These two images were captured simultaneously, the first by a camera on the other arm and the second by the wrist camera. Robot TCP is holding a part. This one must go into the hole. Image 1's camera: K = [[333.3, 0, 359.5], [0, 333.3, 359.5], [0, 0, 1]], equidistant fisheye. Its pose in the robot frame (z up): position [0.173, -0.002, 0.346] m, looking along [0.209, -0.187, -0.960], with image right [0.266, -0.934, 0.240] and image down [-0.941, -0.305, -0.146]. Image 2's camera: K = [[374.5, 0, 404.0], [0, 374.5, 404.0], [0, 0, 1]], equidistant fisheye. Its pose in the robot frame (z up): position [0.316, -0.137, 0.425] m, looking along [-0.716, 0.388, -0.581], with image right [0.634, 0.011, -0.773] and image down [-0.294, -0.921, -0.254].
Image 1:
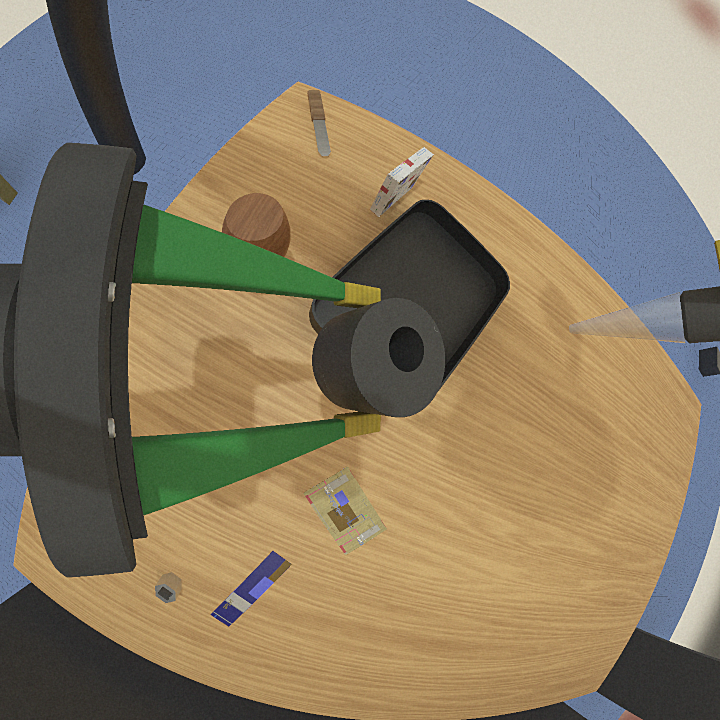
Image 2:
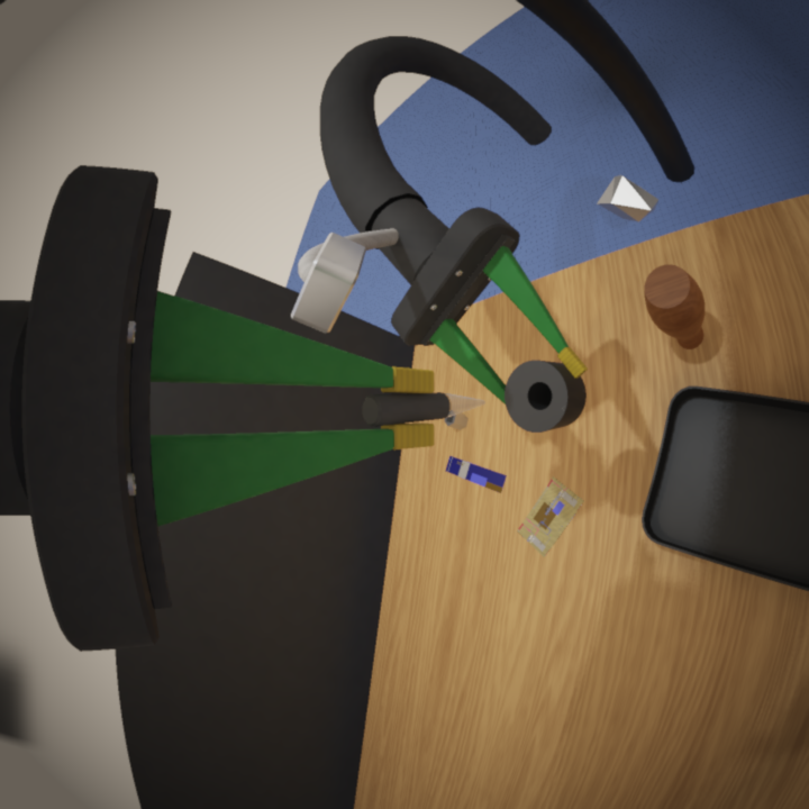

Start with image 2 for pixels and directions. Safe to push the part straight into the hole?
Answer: Yes. It's lined up and straight, so slide it straight in.

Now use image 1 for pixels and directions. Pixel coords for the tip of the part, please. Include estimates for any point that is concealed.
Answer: [570, 329]

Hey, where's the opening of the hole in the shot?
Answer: [407, 349]

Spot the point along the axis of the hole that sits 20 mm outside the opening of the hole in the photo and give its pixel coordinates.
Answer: [443, 345]

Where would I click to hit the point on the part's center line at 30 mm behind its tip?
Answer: [679, 317]

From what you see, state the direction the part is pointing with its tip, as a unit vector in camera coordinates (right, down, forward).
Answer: [-0.52, 0.04, 0.85]

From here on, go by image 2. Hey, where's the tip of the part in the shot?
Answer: [483, 402]

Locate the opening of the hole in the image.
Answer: [539, 395]

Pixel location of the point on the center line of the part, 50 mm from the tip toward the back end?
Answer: [409, 408]

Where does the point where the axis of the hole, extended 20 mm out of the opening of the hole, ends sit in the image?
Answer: [524, 396]

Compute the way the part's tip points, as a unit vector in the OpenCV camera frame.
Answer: [0.74, -0.05, 0.67]

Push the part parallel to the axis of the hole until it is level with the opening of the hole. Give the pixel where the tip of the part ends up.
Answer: [542, 398]

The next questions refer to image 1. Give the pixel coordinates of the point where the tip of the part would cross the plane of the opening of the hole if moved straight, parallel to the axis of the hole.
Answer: [411, 346]

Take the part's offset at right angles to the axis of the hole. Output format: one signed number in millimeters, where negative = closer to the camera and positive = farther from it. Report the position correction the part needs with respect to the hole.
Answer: -2.5

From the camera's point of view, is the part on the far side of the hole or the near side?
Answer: The far side
